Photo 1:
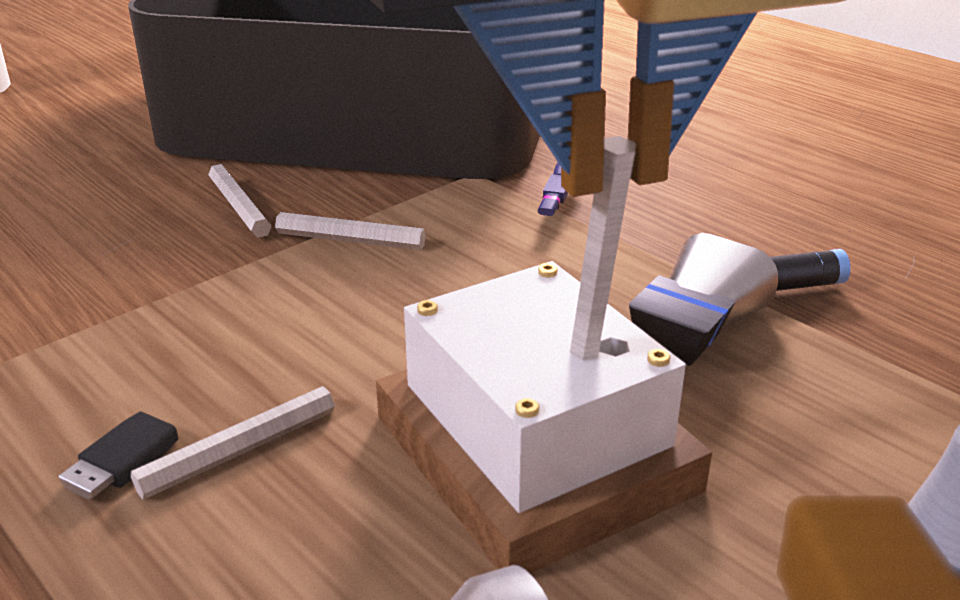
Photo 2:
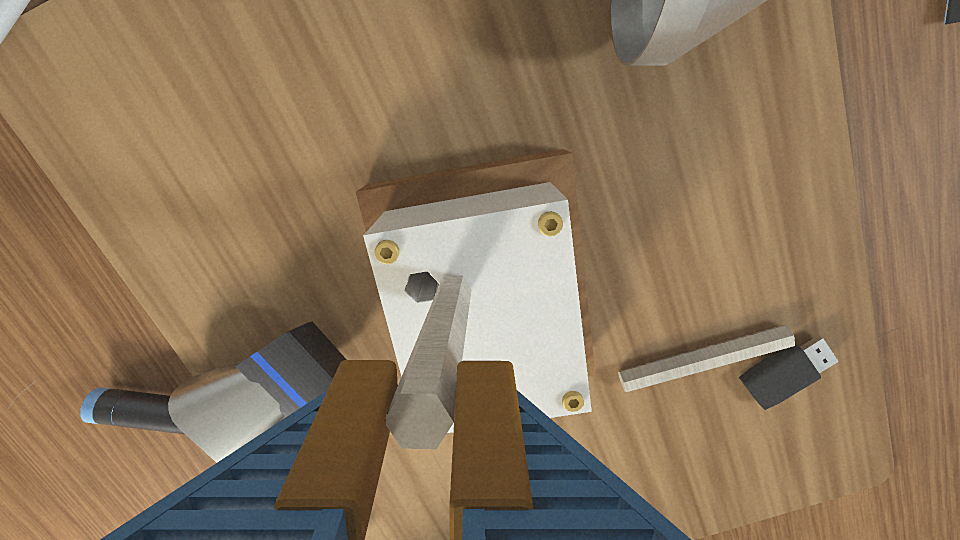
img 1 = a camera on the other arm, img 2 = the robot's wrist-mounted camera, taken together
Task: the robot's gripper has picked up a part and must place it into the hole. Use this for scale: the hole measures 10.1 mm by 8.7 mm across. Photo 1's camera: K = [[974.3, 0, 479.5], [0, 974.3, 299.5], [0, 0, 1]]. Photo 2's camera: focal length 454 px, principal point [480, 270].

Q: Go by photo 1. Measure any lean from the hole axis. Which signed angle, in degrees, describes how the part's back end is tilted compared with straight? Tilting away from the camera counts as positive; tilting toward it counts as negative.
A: -5°
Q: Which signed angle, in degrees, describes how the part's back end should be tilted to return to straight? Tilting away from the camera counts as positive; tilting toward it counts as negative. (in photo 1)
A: +5°
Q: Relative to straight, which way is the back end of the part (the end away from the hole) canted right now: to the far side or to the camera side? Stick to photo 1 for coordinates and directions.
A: Camera side
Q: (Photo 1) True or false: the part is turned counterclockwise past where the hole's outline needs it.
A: False
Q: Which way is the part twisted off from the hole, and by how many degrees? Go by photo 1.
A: Clockwise, 11°
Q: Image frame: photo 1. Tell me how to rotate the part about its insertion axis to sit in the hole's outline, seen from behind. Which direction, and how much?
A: Counterclockwise, 11 degrees
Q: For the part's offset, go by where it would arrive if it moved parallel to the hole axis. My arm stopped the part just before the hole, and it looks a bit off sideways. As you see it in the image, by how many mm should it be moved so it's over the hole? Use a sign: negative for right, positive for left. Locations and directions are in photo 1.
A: -8 mm
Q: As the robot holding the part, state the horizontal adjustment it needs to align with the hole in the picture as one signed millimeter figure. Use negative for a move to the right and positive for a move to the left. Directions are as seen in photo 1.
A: -8 mm
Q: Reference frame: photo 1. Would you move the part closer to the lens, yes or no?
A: No
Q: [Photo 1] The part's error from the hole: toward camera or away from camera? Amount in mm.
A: Toward camera, 4 mm.
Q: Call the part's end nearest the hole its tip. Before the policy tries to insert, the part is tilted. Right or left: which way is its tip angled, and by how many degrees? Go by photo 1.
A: Left, 4 degrees
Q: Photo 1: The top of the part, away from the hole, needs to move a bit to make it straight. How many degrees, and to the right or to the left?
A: 4° to the left
